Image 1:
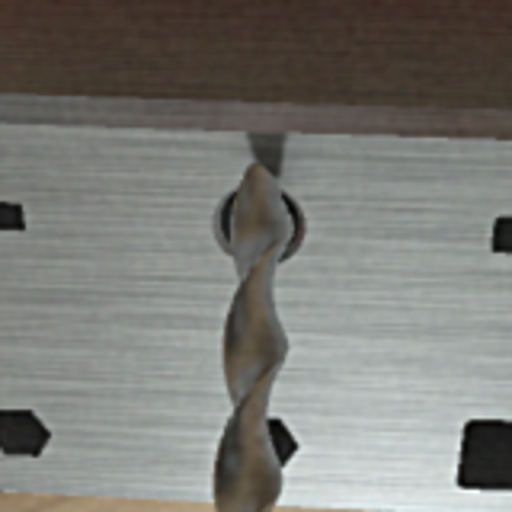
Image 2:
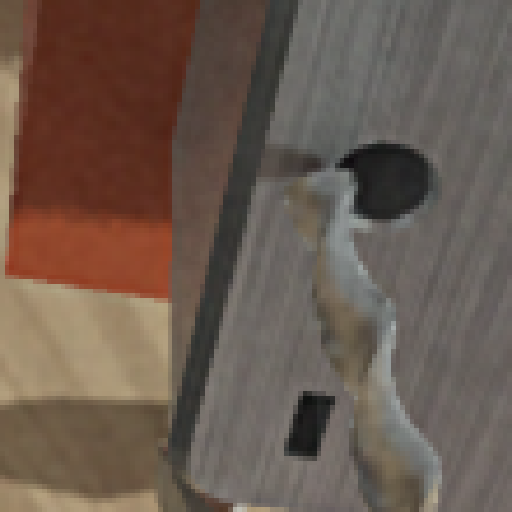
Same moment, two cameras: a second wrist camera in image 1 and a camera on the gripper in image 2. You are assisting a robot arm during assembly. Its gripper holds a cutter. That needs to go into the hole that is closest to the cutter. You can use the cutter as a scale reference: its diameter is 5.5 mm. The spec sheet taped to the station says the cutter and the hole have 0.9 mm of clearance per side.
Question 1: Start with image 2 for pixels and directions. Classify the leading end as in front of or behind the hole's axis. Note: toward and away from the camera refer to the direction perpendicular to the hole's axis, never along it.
in front

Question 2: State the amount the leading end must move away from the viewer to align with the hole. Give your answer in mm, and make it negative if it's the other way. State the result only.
+1.8

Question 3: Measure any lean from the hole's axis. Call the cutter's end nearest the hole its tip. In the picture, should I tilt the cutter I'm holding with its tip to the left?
No

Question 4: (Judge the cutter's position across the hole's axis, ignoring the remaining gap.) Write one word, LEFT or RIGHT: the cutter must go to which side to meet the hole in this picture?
RIGHT
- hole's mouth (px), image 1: (259, 226)
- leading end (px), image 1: (264, 187)
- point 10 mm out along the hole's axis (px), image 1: (249, 293)
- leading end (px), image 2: (319, 185)
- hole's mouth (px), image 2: (381, 188)
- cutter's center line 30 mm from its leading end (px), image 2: (406, 502)
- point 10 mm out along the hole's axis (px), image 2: (387, 286)
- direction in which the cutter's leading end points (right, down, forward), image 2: [-0.22, -0.82, 0.53]
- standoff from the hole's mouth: 1.5 mm
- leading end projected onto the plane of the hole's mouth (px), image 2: (318, 171)
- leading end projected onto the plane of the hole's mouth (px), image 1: (265, 177)
